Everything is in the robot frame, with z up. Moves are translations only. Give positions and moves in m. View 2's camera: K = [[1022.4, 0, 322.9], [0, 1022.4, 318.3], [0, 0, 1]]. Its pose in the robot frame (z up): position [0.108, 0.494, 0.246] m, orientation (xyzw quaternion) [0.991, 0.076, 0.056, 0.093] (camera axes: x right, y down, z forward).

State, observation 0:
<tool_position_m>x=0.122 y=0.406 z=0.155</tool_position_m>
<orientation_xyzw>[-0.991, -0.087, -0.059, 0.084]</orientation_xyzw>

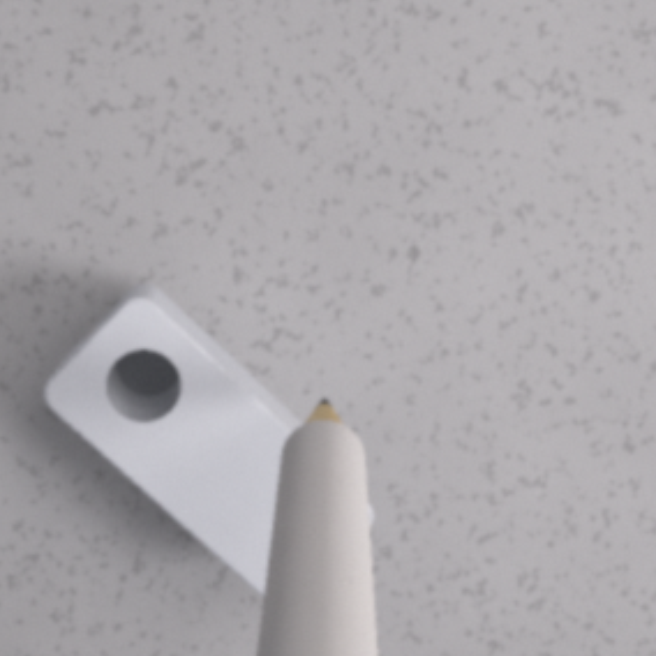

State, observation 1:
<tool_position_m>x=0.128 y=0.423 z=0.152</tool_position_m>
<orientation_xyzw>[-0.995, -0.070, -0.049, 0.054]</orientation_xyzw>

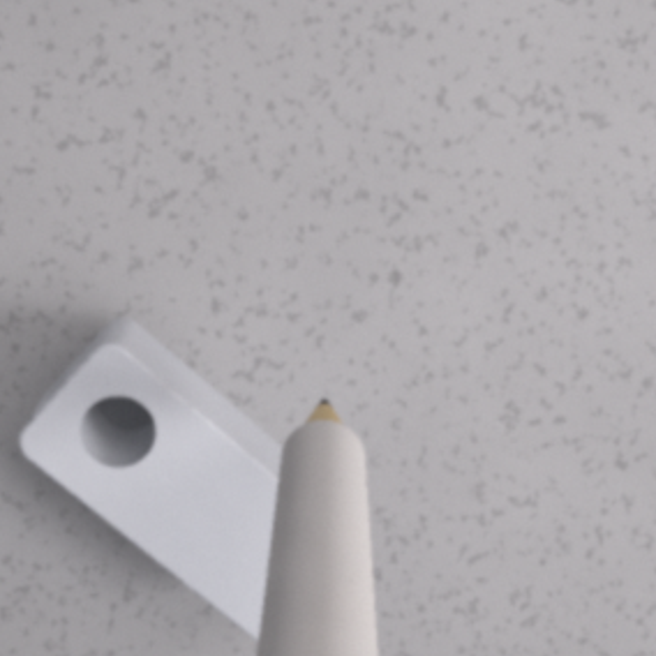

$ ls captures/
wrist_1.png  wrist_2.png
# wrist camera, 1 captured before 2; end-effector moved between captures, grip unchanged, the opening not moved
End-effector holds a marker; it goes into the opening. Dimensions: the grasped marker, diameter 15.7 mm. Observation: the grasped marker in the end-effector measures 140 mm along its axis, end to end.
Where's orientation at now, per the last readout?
[-0.995, -0.070, -0.049, 0.054]

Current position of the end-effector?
x=0.128 y=0.423 z=0.152
